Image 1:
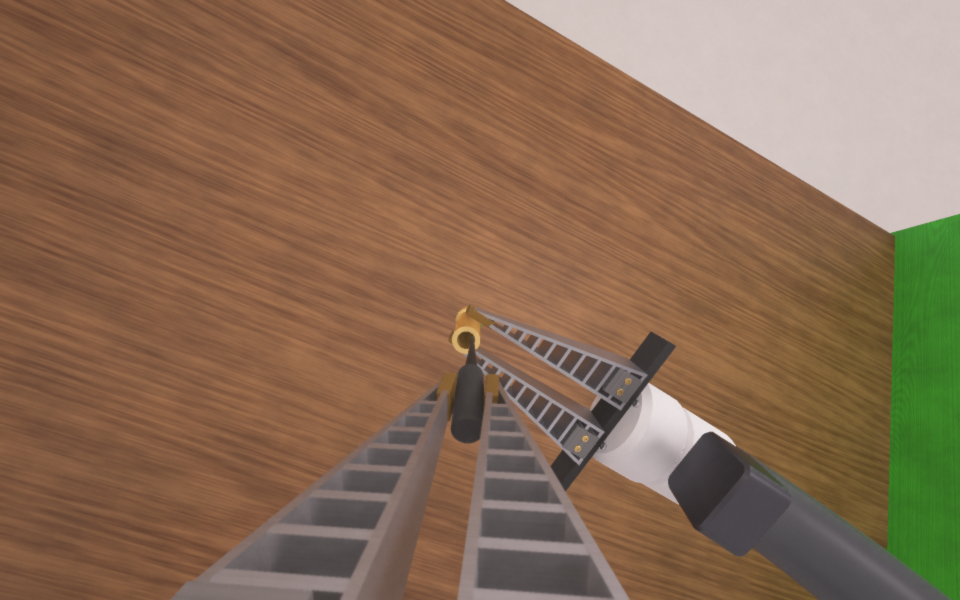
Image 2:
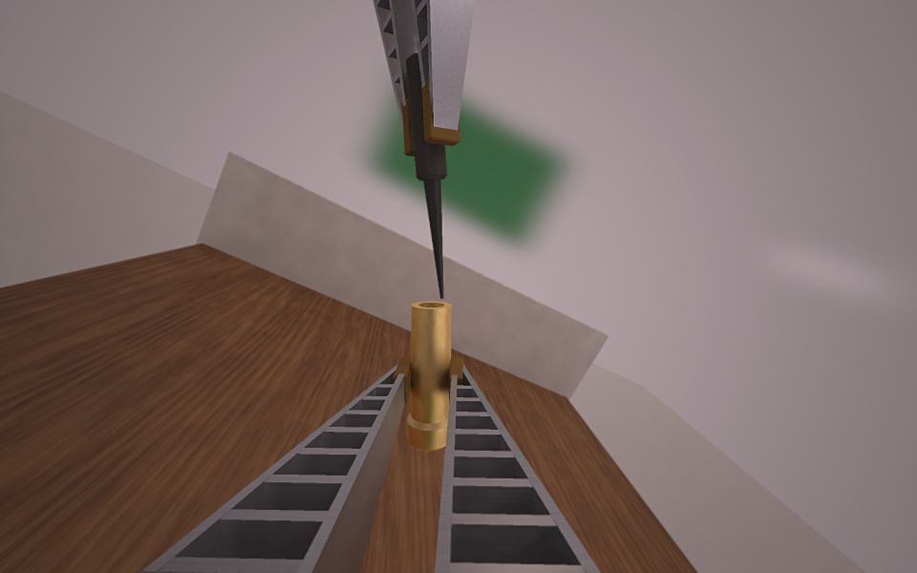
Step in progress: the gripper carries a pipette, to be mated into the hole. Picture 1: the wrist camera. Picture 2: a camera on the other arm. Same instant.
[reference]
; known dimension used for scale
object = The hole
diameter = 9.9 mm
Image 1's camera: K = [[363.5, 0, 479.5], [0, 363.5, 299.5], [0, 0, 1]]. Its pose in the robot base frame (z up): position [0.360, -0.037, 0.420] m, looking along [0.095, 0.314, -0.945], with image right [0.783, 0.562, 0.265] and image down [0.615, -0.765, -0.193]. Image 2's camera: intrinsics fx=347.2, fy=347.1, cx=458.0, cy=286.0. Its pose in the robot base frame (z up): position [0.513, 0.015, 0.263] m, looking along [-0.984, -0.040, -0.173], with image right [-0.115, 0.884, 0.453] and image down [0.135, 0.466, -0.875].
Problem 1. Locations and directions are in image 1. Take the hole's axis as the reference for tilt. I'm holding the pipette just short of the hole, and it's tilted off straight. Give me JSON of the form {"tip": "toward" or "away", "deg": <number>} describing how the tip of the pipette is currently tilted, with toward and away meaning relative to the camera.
{"tip": "toward", "deg": 6.3}
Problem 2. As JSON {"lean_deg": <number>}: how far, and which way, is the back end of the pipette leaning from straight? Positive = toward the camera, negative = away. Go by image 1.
{"lean_deg": -6.3}
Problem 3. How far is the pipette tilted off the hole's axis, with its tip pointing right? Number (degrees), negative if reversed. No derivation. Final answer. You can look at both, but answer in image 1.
-1.2
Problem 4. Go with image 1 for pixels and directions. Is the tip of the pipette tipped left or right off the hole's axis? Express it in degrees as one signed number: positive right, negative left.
-1.2
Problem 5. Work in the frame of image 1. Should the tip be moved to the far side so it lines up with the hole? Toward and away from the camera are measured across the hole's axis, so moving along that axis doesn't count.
yes
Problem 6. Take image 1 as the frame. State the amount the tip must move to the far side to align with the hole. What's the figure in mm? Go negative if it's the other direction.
3
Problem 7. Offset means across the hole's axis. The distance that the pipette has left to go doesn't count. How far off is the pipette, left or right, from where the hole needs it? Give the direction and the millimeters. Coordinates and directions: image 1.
3 mm right
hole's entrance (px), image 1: [466, 340]
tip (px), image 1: [472, 337]
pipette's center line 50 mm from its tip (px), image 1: [470, 383]
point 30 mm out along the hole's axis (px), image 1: [463, 357]
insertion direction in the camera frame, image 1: [0.01, -0.16, 0.99]
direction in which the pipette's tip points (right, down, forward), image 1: [0.00, -0.27, 0.96]
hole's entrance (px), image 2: [431, 304]
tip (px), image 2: [442, 298]
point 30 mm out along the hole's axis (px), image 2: [432, 224]
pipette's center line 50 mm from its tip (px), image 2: [430, 157]
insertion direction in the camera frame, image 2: [-0.02, 0.99, 0.14]
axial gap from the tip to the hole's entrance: 3 mm
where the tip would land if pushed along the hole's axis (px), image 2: [441, 306]
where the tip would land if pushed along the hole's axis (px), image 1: [472, 335]
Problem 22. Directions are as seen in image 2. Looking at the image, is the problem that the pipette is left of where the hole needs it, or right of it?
It's right of it.
